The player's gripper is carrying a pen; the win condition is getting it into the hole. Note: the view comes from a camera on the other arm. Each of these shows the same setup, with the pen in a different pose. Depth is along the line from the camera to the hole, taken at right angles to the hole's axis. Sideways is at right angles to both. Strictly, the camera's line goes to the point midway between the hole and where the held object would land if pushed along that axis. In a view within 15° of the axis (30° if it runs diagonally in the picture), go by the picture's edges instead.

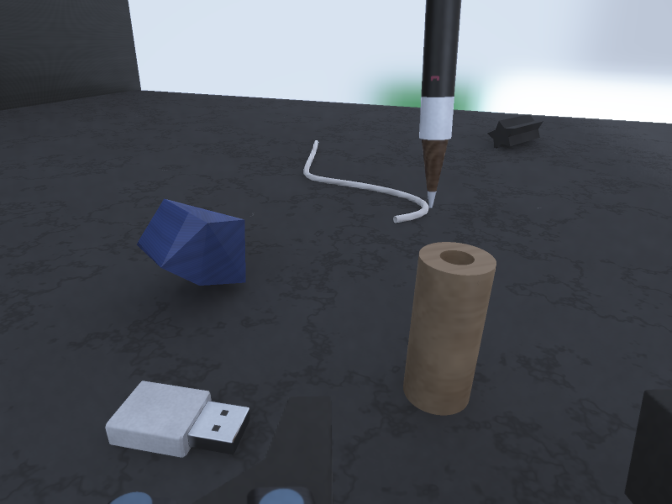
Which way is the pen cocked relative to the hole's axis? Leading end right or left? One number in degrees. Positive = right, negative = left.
4
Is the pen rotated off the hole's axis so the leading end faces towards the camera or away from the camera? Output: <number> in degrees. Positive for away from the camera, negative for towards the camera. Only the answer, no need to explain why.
-3
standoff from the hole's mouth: 12.0 mm

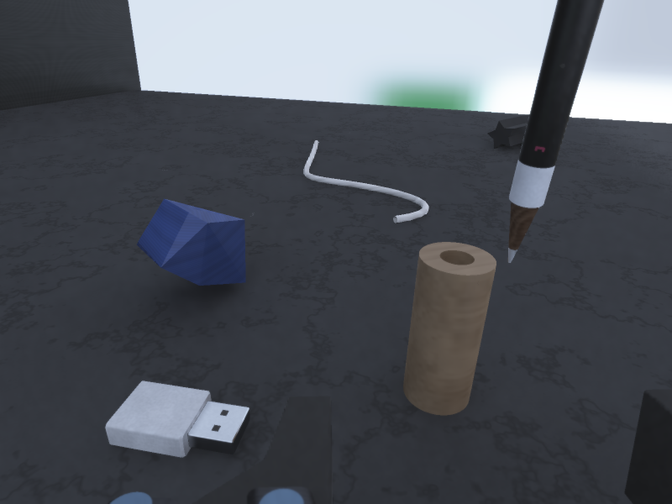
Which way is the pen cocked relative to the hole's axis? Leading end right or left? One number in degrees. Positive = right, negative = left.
-2
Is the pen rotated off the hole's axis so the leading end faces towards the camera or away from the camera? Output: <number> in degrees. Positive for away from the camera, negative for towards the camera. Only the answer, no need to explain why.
9
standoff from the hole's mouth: 0.9 mm

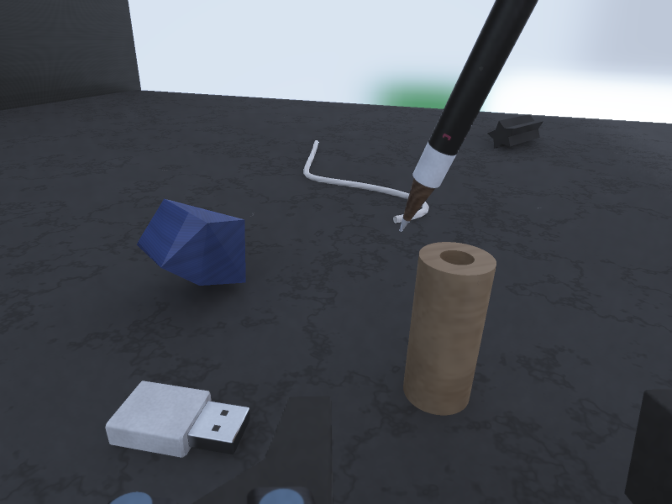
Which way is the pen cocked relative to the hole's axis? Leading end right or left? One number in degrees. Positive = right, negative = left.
-18
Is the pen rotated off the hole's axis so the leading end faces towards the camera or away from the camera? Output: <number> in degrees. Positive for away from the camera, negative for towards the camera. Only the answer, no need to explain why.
11
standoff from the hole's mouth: 2.0 mm

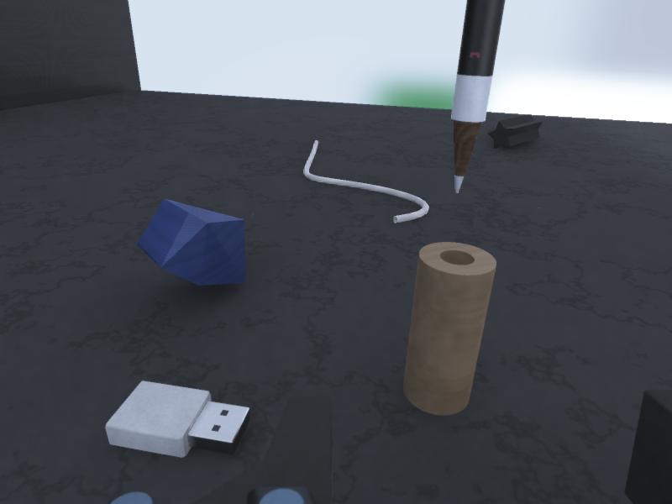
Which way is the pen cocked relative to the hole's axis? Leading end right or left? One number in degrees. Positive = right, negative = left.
0
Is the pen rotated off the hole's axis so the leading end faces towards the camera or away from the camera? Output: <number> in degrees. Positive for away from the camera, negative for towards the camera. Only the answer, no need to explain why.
0
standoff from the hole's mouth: 17.3 mm

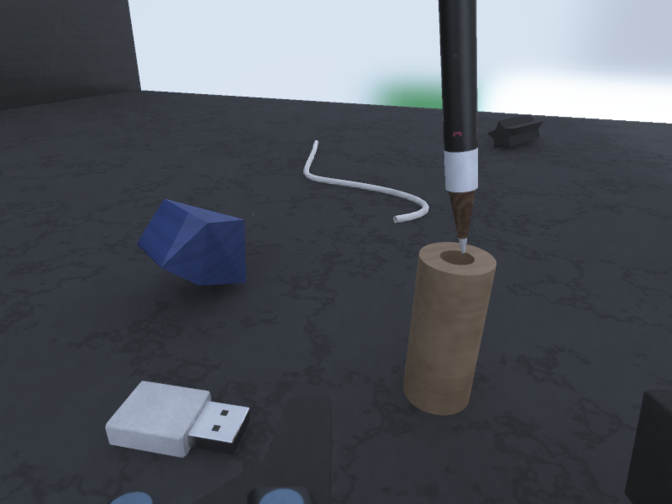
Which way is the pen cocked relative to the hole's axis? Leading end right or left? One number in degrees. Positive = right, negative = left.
9
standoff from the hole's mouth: 1.5 mm

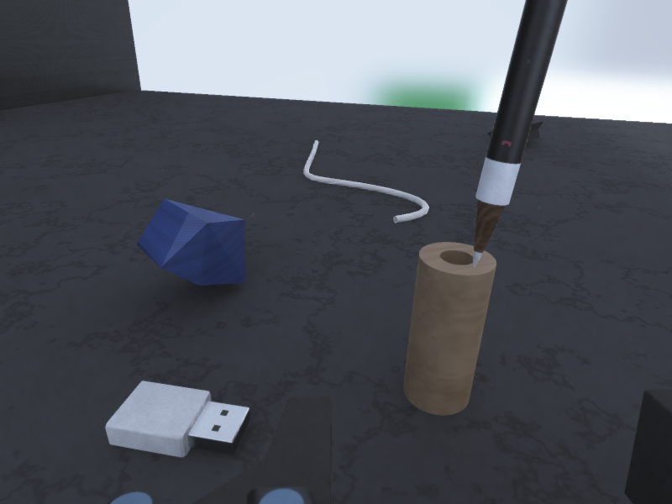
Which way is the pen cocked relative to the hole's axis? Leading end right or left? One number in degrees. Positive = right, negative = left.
-4
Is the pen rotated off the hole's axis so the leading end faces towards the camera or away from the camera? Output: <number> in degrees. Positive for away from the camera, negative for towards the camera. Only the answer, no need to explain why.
-2
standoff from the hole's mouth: 0.2 mm

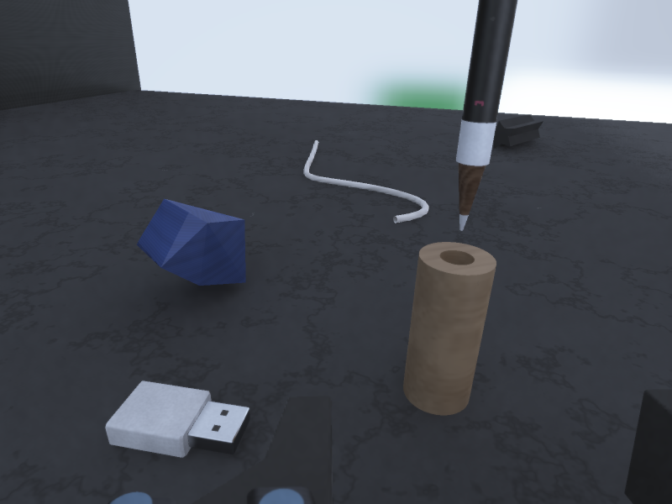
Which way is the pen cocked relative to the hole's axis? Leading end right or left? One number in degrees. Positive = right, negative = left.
0
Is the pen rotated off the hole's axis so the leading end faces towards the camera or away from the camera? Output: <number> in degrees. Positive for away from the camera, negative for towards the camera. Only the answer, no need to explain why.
0
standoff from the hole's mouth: 7.7 mm

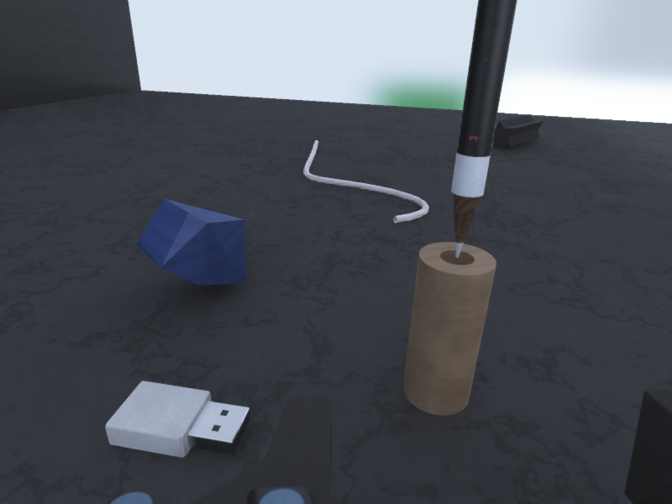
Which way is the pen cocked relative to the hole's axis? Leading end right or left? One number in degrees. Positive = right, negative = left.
0
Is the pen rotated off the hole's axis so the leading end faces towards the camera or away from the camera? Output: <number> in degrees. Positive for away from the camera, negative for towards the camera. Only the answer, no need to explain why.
0
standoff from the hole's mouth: 0.2 mm
